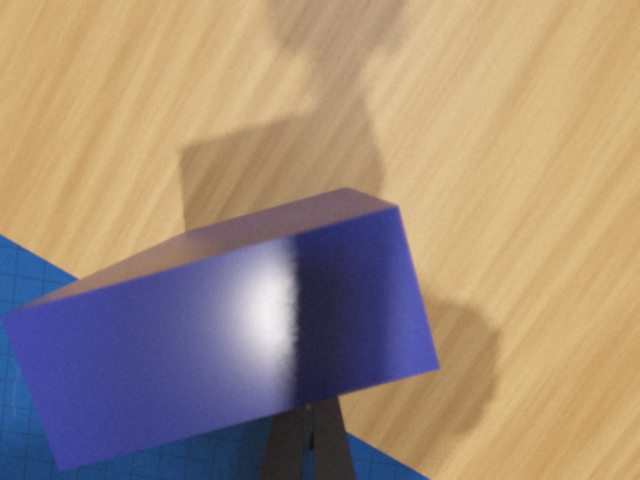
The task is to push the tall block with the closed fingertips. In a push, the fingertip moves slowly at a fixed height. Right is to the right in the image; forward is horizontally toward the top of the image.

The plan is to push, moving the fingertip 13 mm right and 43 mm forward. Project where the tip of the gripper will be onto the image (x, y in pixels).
(355, 255)

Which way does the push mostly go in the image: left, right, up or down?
up

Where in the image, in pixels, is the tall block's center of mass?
(260, 272)

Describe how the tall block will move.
It slides, and turns counterclockwise by about 20° (seen from above).

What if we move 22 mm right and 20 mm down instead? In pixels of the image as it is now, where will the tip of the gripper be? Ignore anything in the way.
(374, 370)

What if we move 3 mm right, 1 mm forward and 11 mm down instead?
(317, 380)

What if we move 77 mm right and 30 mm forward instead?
(579, 296)
